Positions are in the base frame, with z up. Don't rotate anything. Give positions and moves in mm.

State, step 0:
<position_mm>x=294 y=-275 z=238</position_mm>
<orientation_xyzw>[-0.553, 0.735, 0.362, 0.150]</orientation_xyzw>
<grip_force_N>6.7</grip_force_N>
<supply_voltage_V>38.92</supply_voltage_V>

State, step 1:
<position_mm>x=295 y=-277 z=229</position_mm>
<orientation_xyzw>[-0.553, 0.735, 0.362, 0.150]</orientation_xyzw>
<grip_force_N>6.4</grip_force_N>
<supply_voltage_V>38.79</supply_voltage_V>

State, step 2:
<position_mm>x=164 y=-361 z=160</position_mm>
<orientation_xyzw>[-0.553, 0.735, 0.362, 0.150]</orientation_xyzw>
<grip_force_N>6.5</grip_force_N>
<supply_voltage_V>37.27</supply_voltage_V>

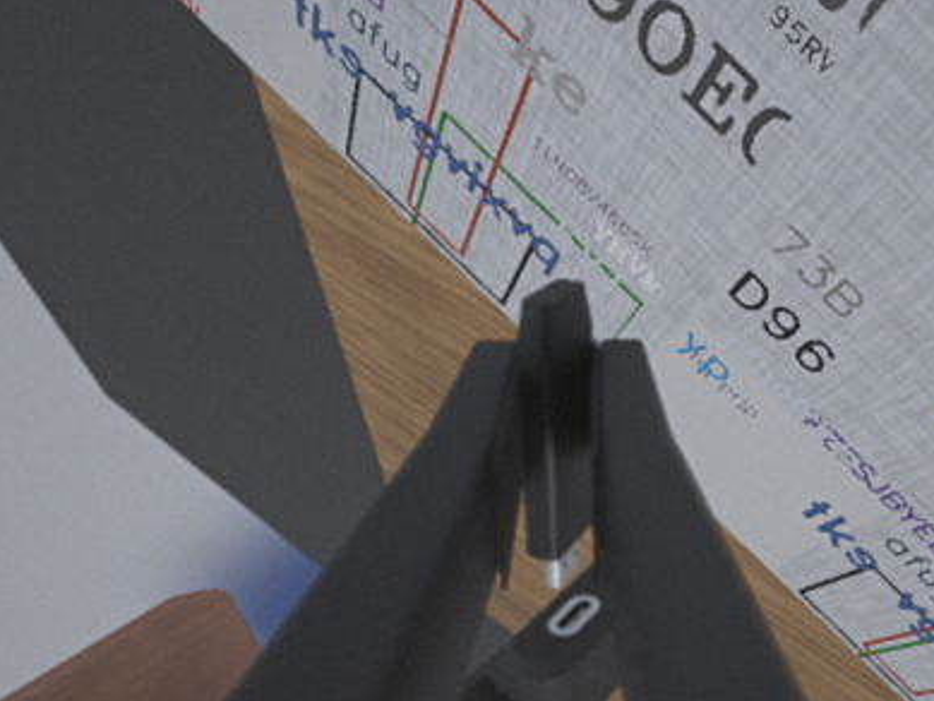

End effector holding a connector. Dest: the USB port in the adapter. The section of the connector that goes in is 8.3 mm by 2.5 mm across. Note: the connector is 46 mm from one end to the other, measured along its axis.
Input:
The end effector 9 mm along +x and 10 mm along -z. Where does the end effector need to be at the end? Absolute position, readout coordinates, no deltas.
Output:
x=173 y=-361 z=150
